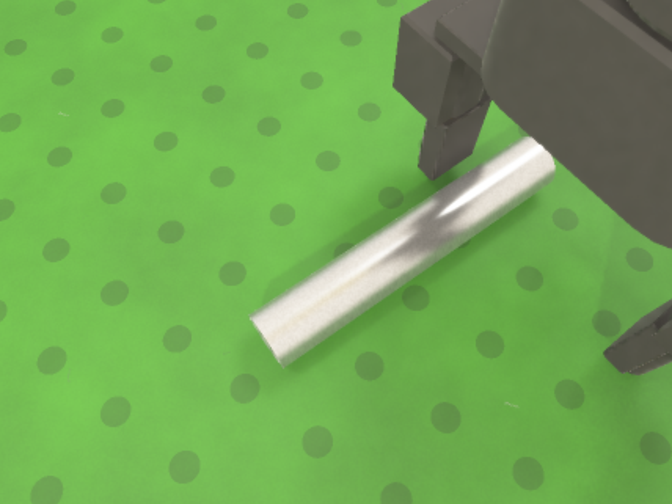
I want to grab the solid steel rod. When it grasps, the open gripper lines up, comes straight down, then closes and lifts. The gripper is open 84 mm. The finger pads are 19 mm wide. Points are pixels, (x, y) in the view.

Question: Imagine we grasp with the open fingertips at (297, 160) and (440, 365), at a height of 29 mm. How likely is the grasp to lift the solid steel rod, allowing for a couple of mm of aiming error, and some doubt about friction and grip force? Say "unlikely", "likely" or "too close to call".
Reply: unlikely
